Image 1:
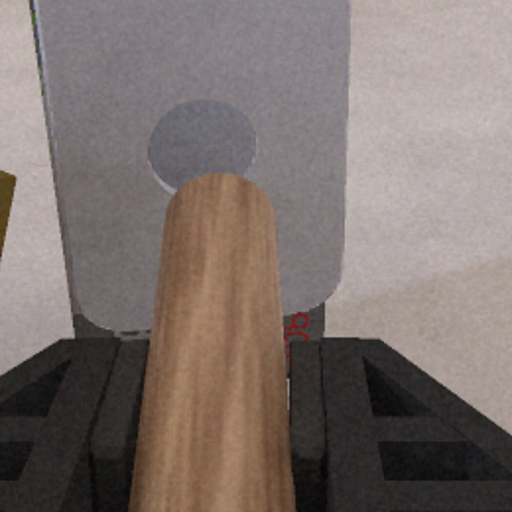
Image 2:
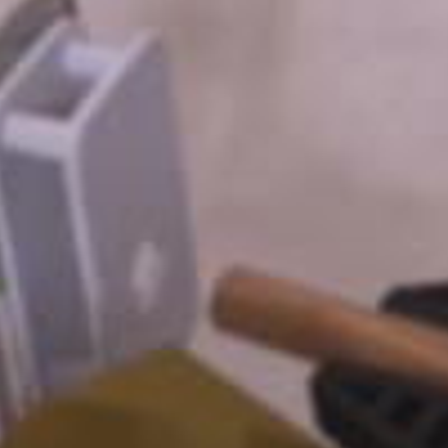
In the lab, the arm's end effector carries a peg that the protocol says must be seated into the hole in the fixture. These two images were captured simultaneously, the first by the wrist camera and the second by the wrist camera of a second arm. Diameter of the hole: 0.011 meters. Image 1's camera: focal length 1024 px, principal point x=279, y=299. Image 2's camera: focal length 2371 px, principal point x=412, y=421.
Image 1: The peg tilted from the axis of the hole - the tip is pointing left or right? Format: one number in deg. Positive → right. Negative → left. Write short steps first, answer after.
Tip at x=220, y=219
30 mm back along its center line: x=214, y=435
If it were straight, that would be at x=281, y=425
The difference has a component of 66.7 px left
At about 15.25 px/mm, that's 66.7 / 15.25 = 4.4 mm
Its rear end leans asin(4.4 / 30) = 8° that way, so its tip points right
Answer: 8

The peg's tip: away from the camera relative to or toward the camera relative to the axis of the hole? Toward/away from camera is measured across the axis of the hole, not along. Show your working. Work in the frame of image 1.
Image 1: tip at x=220, y=219, hole at x=203, y=151
Image 2: tip at x=225, y=297, hole at x=148, y=273
Let g be the gap along the axis, d the offset away from image 1's camera, and s the offset to the right in image 1
s ≈ -0.3 mm
In image 1 it looks 6.2 mm out along the axis: 0.41 g + 0.91 d = 6.2
In image 2 it looks 11.2 mm out along the axis: 0.92 g + 0.32 d + 0.23 s = 11.2
Solving: g = 11.7 mm, d = 1.5 mm
Answer: away
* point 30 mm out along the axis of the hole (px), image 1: x=252, y=311
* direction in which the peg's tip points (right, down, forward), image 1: [-0.04, -0.54, 0.84]
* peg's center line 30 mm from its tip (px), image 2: x=411, y=359
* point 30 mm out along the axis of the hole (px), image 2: x=344, y=313
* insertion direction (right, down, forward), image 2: [-0.94, -0.20, 0.28]
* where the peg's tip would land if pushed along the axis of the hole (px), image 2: x=150, y=282
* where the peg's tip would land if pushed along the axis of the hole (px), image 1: x=204, y=167

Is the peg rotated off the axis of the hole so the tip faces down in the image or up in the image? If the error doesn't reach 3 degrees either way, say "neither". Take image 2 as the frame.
up

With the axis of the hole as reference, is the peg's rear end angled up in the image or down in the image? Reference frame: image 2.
down

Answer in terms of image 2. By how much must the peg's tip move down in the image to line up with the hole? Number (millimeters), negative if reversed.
-1.2

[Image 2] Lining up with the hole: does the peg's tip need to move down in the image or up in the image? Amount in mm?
up, 1.2 mm
